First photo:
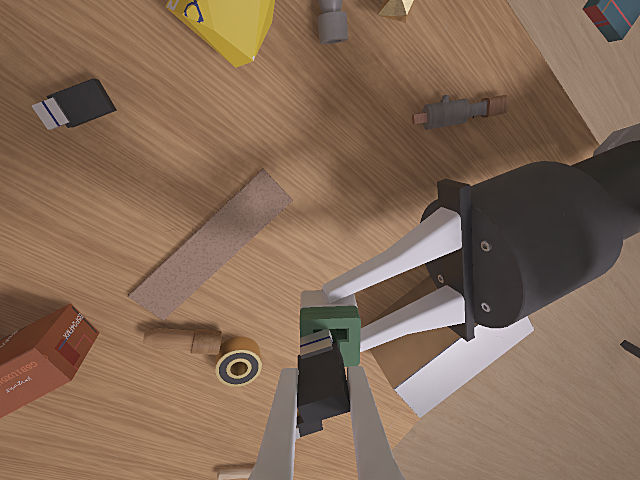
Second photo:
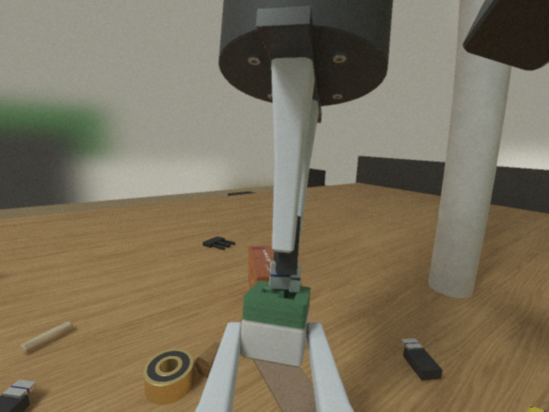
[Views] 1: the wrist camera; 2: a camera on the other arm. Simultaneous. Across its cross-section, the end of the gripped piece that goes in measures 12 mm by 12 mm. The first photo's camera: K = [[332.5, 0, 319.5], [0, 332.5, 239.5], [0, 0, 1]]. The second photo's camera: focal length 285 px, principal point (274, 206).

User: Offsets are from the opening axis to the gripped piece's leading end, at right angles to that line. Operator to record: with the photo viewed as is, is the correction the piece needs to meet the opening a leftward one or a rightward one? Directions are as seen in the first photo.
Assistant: Rightward

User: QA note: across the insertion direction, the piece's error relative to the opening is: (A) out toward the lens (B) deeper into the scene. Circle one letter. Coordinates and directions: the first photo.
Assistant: A

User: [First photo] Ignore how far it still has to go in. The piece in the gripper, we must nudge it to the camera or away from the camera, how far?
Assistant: Away from the camera, 0.9 mm.

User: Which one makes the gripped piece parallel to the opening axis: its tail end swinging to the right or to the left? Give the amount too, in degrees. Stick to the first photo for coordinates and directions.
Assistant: 1° left

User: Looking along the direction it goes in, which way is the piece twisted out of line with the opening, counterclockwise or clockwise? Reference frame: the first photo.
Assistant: It's twisted 18° counterclockwise out of line.
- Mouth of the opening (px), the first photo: (330, 344)
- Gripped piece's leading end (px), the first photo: (319, 343)
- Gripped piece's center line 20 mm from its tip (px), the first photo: (322, 381)
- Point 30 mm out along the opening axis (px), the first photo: (336, 404)
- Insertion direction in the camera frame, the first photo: [-0.03, -0.36, 0.93]
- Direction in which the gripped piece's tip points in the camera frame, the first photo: [-0.06, -0.37, 0.93]
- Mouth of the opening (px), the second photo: (279, 291)
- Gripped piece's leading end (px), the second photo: (283, 287)
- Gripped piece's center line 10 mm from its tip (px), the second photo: (284, 264)
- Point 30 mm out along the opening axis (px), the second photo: (284, 219)
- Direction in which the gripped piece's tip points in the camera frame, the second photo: [-0.06, 1.00, 0.04]
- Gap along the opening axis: 0.5 mm
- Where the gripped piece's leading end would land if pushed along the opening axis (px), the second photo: (283, 288)
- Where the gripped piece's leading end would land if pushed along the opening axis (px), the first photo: (319, 343)
